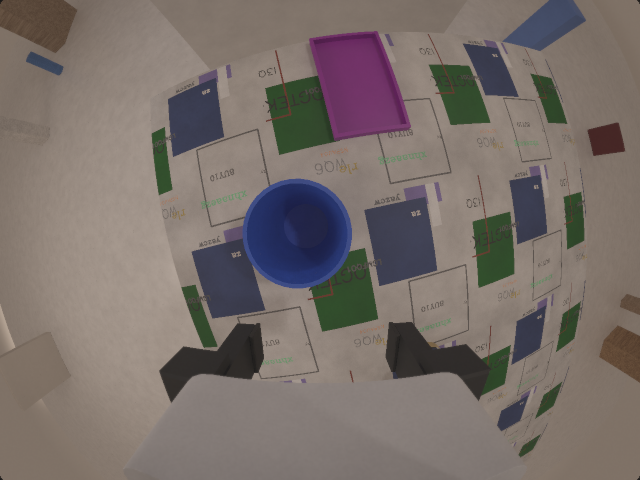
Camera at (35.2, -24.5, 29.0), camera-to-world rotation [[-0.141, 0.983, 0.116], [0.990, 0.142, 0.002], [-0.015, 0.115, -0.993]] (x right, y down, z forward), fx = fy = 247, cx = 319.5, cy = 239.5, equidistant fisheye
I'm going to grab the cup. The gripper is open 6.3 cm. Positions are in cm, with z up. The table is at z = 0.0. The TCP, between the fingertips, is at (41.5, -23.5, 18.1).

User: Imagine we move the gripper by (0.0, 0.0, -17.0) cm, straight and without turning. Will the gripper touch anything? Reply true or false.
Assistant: true
